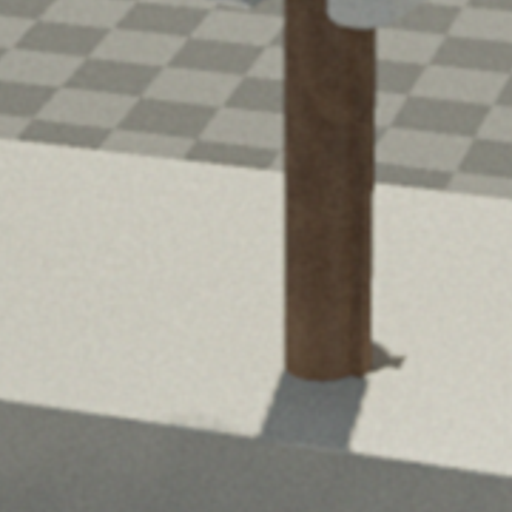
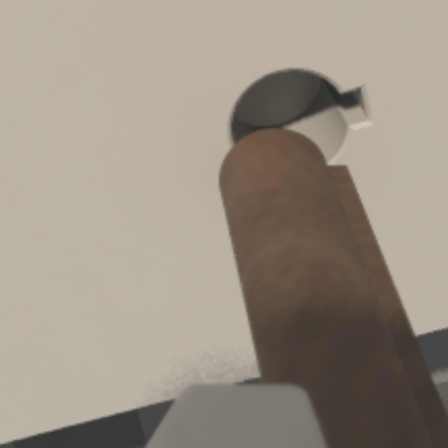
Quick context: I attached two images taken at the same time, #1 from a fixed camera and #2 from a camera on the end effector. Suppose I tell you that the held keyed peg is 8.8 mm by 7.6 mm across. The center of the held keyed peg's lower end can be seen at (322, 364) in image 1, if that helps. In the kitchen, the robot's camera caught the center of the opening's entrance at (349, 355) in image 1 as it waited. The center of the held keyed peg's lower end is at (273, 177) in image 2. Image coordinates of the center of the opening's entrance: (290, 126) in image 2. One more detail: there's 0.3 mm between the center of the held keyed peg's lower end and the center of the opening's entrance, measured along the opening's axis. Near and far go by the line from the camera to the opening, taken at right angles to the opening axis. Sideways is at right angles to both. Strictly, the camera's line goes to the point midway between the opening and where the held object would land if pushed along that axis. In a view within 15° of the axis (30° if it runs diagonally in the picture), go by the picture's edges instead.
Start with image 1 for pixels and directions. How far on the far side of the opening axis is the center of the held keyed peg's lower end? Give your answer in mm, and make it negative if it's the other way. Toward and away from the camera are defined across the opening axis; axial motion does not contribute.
-3
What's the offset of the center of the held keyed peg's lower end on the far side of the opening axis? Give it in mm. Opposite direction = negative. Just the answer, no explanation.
-3
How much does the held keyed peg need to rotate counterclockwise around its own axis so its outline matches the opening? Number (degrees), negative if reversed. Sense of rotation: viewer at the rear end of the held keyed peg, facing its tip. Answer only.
16
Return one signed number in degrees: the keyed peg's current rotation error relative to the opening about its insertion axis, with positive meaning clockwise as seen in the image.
16
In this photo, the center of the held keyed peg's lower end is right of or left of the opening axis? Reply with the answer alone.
Left
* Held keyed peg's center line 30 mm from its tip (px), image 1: (324, 79)
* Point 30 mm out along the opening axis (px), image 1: (366, 74)
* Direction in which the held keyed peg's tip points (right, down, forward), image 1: [0.08, 0.86, 0.50]
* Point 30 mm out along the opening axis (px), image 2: (395, 354)
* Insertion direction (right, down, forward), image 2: [0.00, -0.39, 0.92]
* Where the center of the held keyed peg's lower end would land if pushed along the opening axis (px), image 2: (272, 175)
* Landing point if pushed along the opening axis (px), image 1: (321, 367)
